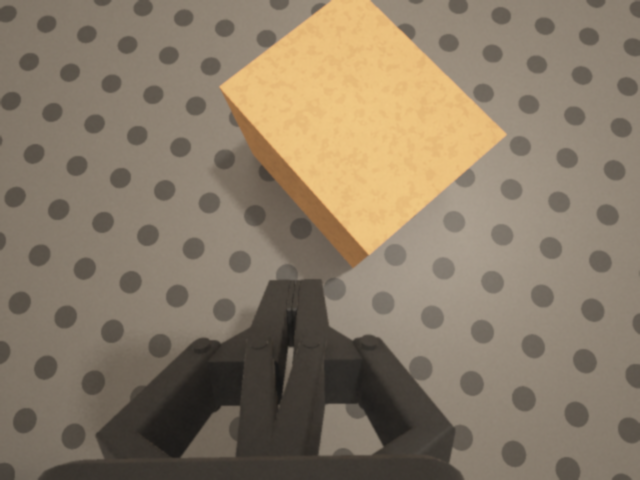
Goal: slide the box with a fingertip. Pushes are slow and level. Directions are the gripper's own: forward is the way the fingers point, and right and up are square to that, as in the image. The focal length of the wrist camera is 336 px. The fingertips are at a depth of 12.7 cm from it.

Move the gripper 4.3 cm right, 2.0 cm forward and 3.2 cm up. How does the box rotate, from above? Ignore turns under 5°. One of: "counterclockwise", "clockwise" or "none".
counterclockwise

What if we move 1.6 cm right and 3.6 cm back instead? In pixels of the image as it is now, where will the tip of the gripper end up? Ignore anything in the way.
(347, 368)

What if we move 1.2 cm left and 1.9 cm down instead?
(269, 338)

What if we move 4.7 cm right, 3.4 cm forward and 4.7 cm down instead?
(393, 336)

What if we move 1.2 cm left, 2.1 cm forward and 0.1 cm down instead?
(272, 272)

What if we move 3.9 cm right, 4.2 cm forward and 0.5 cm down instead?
(381, 258)

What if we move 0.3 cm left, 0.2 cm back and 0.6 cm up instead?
(286, 286)

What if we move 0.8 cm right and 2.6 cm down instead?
(319, 351)

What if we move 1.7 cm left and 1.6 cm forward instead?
(259, 277)
